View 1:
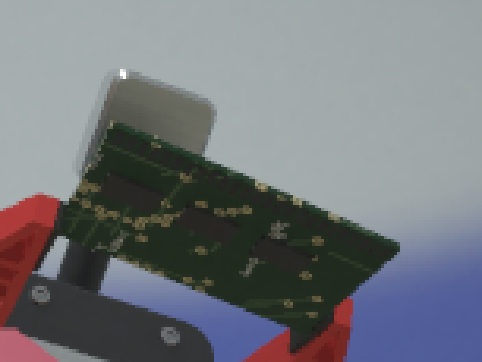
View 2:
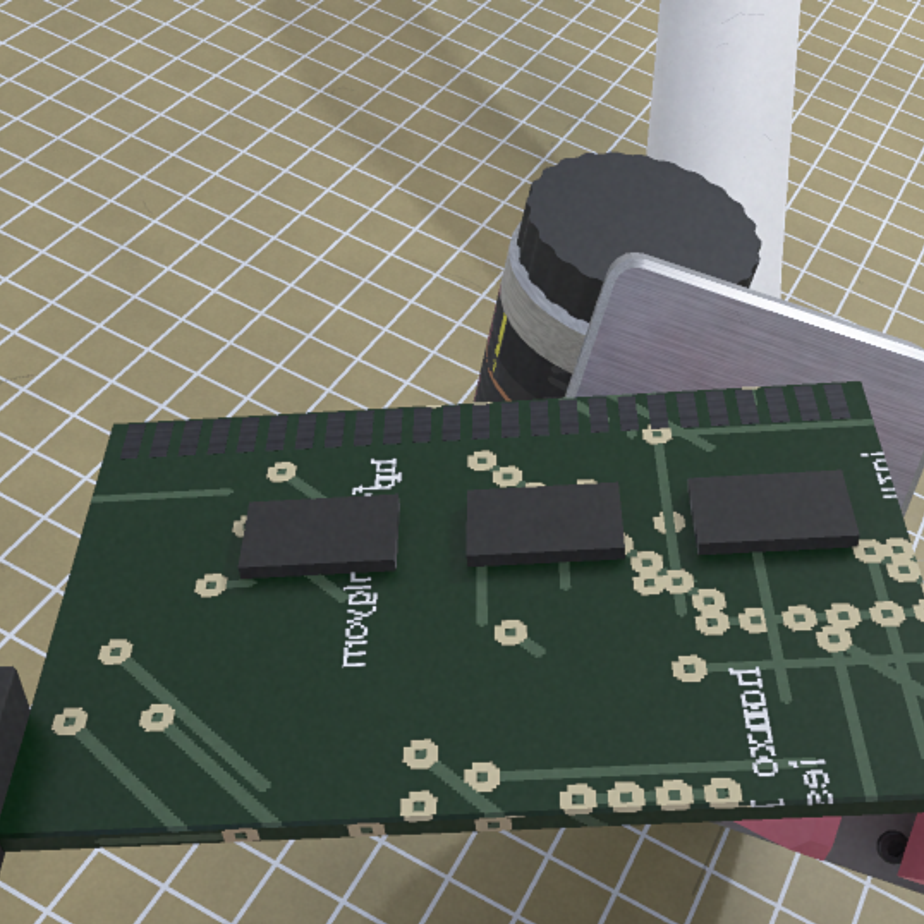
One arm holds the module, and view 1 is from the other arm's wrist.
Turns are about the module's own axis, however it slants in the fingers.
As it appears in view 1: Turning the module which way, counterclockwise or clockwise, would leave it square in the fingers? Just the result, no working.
counterclockwise
